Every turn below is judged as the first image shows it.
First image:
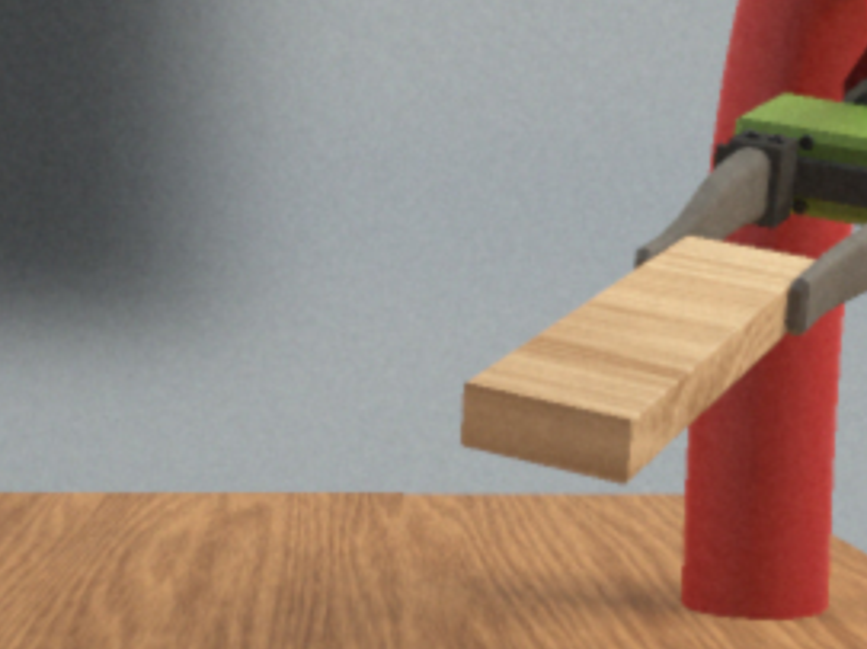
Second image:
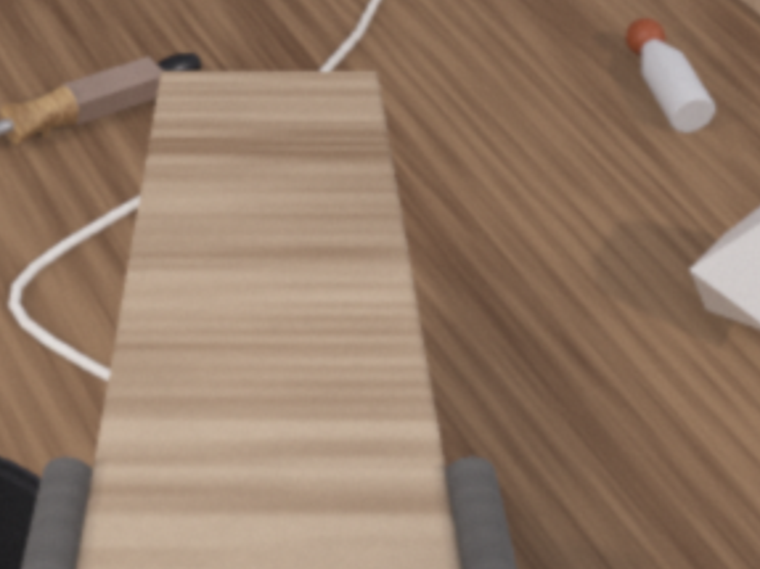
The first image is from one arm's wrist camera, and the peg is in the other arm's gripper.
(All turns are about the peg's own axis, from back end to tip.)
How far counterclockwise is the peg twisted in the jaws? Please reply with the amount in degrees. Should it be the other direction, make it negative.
0
